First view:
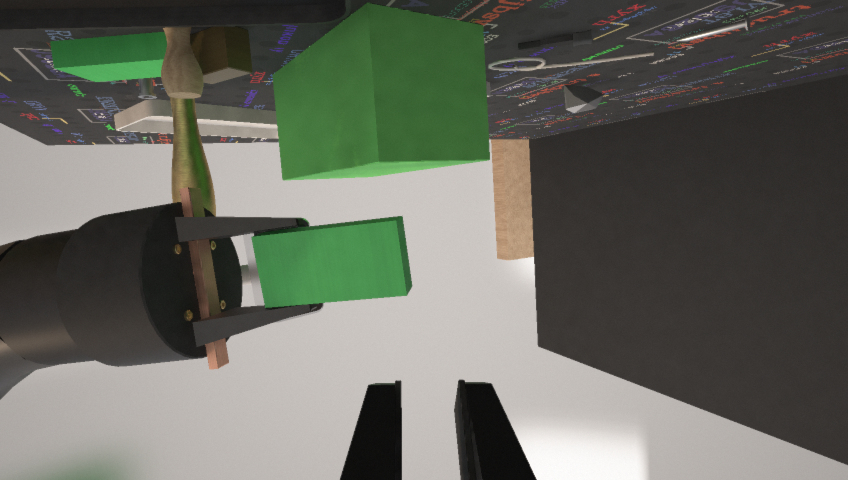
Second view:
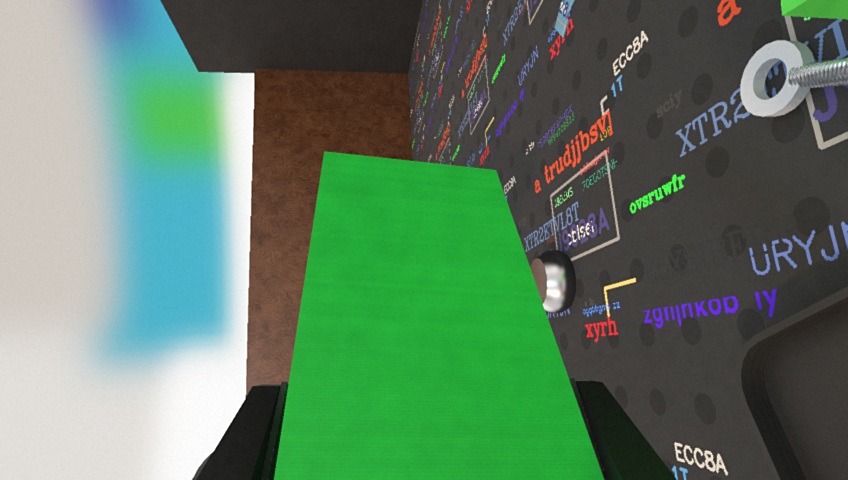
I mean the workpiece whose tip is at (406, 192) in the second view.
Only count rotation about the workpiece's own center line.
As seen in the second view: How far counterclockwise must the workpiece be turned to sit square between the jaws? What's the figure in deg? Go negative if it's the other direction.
8
